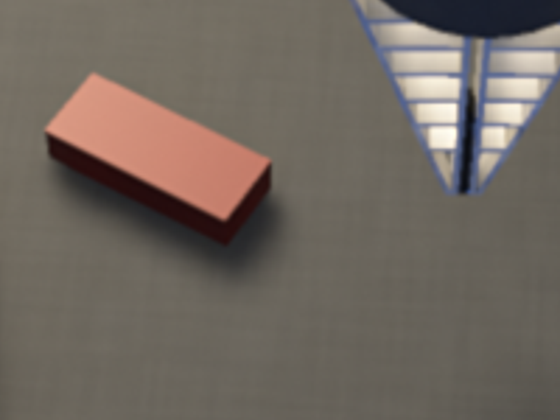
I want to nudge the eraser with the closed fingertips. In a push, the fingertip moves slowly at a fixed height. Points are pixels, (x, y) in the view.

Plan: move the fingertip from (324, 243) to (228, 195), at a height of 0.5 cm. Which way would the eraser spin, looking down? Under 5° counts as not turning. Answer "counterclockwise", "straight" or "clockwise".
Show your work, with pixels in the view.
In the view, it goes mostly left.
The center of mass is at (158, 158).
The push's line passes through the center of mass.
Pushing left, through the center of mass, slides it with almost no turn.
Answer: straight
